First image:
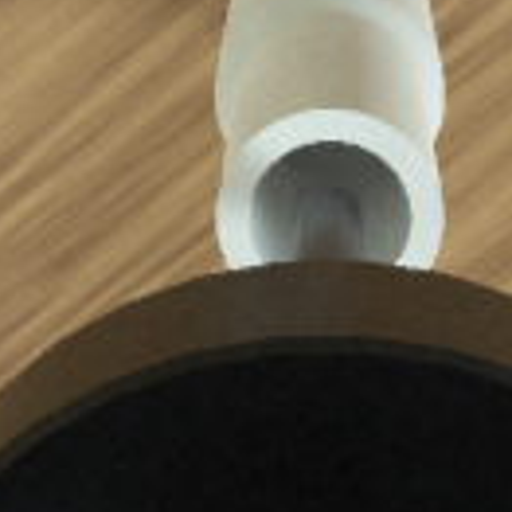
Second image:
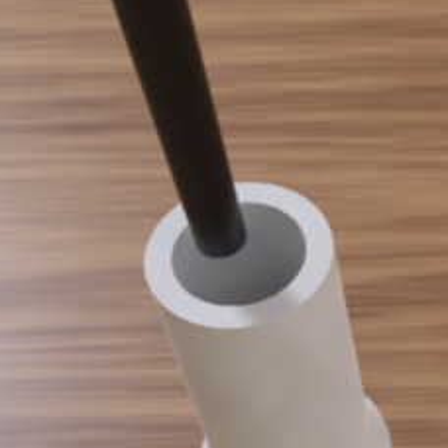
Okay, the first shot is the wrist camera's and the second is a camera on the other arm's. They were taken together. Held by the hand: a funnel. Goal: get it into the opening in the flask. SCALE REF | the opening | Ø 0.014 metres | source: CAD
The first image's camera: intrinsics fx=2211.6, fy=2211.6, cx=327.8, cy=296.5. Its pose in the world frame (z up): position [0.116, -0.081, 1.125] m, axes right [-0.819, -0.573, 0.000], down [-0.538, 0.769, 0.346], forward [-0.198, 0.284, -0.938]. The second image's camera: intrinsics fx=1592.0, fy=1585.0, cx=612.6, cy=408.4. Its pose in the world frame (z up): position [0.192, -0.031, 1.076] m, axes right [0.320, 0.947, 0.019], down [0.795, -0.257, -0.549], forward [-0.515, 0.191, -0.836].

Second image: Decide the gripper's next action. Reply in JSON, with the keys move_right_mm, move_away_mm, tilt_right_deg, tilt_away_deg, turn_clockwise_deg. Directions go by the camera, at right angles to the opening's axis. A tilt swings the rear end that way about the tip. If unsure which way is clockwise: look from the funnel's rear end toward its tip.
{"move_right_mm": 1.4, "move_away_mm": 1.1, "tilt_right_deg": 0, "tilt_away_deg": 0, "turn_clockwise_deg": 0}
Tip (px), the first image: (328, 215)
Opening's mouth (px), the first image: (330, 219)
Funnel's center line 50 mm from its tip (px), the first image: (328, 464)
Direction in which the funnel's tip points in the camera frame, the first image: [0.00, -0.34, 0.94]
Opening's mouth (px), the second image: (239, 253)
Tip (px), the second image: (220, 238)
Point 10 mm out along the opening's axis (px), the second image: (221, 189)
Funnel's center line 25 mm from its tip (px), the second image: (167, 57)
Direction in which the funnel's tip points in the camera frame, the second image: [-0.02, 0.55, 0.84]
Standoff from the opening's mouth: 4.2 mm
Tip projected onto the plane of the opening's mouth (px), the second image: (228, 263)
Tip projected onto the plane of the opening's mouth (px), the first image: (328, 199)
